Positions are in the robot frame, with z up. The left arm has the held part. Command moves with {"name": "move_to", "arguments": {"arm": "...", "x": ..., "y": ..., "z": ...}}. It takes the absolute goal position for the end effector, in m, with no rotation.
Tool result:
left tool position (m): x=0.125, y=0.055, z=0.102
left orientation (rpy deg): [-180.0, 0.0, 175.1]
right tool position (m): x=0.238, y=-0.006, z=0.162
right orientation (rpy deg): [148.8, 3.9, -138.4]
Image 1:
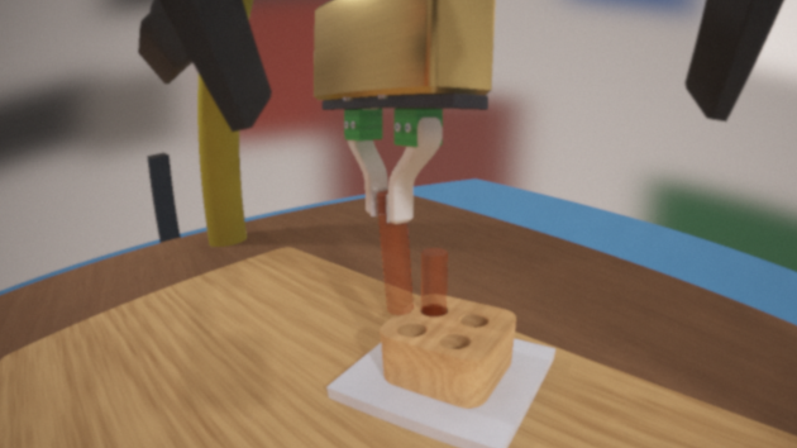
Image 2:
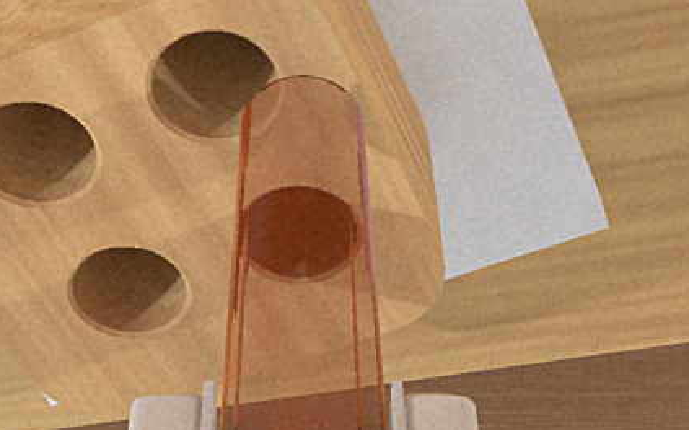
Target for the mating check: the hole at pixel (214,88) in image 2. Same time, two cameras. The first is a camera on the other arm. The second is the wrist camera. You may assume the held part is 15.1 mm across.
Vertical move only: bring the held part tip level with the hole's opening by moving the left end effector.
{"name": "move_to", "arguments": {"arm": "left", "x": 0.125, "y": 0.055, "z": 0.094}}

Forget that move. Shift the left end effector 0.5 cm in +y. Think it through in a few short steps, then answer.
Now at x=0.125, y=0.055, z=0.102
Move by x=0.000, y=0.005, z=0.000
x: 0.125 + 0.000 = 0.125
y: 0.055 + 0.005 = 0.060
z: 0.102 + 0.000 = 0.102
Answer: {"name": "move_to", "arguments": {"arm": "left", "x": 0.125, "y": 0.060, "z": 0.102}}
